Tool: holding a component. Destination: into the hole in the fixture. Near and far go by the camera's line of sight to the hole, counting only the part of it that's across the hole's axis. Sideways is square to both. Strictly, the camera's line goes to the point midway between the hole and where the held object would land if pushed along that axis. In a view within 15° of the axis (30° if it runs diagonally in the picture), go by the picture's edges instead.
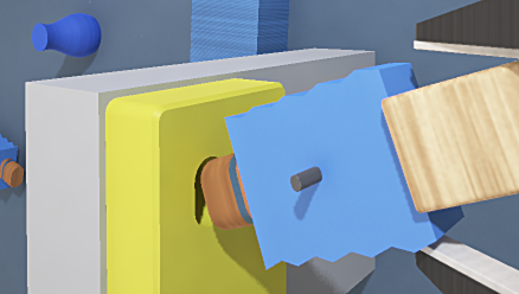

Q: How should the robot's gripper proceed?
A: Swing the component's rear end 18° down in the image and 11° away from the camera, pivoting on its tip. Then push it straight in.
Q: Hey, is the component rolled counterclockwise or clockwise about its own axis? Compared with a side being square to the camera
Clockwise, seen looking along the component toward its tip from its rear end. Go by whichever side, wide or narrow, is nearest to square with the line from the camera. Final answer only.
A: counterclockwise
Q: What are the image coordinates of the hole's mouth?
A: [210, 191]
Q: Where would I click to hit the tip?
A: [219, 194]
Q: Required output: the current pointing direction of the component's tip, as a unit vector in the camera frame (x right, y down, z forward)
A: [-0.74, 0.35, 0.58]
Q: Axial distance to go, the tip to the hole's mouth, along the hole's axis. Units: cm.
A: 0.26 cm
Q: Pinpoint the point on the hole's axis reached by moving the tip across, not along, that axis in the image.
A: [219, 194]
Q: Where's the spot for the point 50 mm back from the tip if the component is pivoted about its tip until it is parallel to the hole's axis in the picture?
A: [457, 257]
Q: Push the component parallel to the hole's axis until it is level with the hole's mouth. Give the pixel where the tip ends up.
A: [210, 191]
